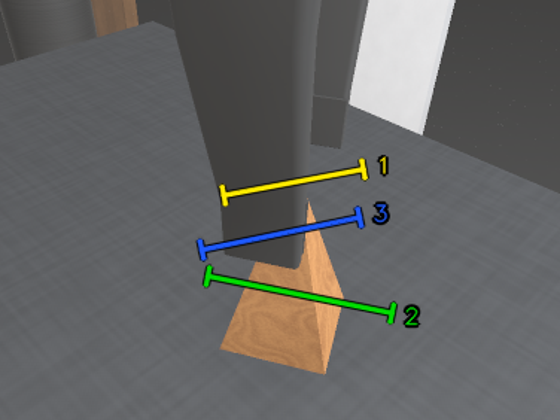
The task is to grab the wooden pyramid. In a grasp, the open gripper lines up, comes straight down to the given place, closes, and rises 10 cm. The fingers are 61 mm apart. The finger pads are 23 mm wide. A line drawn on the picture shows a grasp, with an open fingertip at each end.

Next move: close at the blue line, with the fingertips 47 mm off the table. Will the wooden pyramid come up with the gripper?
Yes
